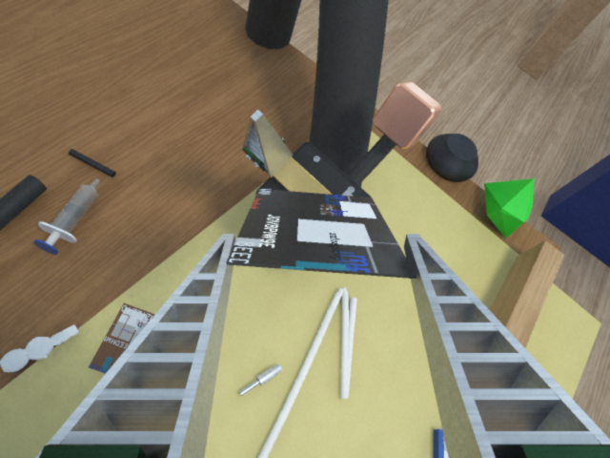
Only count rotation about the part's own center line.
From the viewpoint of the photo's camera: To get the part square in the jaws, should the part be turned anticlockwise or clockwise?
anticlockwise
